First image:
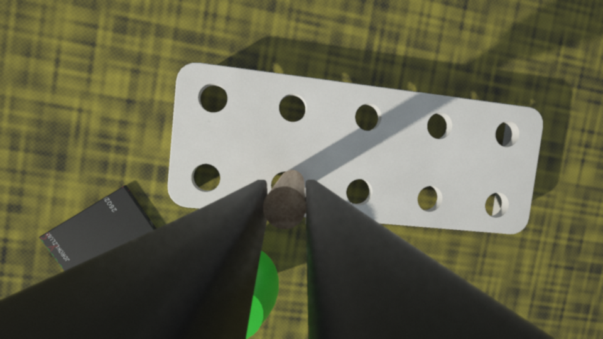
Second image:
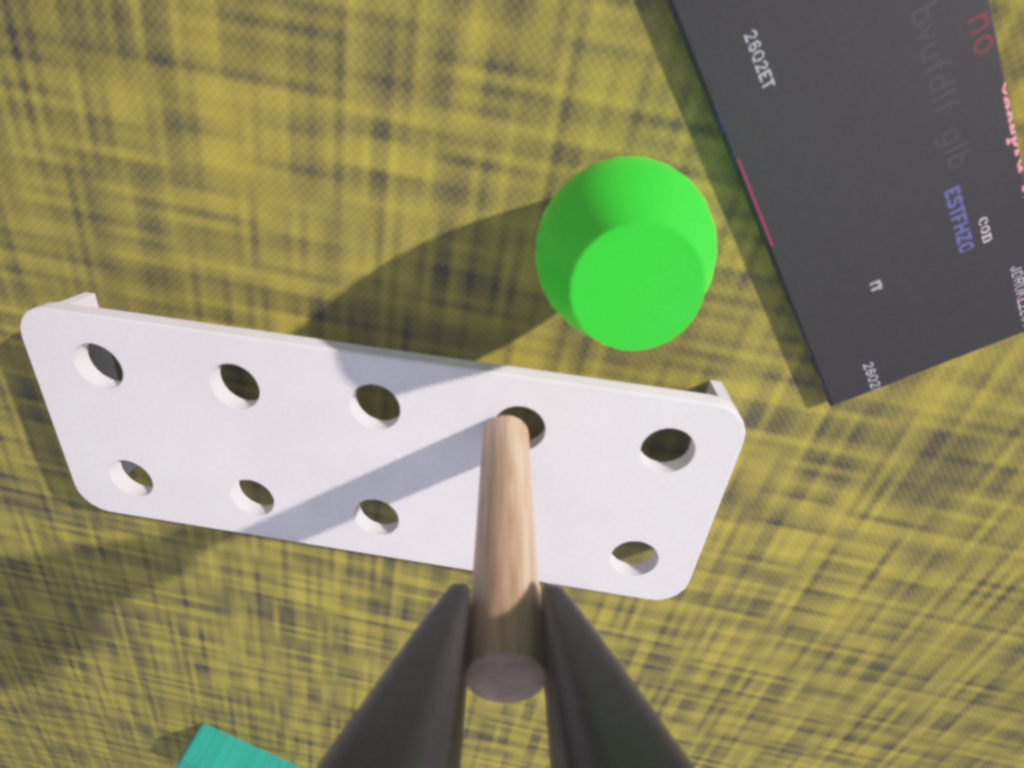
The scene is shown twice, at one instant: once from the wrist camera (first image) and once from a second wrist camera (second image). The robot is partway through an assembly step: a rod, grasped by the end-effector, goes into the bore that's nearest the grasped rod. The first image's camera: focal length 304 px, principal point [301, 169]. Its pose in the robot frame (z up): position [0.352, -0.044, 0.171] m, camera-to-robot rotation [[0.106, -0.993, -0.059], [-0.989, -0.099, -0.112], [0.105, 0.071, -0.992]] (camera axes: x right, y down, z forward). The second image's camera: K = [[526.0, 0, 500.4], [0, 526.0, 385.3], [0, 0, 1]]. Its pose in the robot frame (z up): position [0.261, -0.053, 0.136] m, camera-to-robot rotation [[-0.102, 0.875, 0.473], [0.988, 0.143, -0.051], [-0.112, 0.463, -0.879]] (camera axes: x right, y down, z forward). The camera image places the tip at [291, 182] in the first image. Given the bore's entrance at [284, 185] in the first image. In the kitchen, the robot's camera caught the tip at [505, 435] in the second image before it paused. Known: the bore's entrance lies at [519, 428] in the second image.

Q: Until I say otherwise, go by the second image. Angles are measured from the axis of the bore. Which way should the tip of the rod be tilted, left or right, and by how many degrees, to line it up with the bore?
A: Right, 6 degrees
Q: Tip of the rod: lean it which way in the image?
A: Right
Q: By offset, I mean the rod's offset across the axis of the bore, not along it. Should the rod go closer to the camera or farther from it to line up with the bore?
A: Closer
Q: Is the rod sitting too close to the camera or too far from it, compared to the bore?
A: Too far
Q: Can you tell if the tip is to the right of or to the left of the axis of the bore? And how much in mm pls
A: 3.3 mm left
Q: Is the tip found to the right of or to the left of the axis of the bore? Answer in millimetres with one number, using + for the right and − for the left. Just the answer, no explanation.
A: -3.3
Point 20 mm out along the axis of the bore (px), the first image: [287, 190]
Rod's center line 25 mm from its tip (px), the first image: [290, 188]
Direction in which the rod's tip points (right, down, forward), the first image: [0.00, -0.07, 1.00]
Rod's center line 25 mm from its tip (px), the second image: [505, 498]
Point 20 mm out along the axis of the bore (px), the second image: [512, 476]
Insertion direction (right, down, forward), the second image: [0.11, -0.46, 0.88]
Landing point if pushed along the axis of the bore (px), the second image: [505, 433]
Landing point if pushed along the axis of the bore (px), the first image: [291, 181]
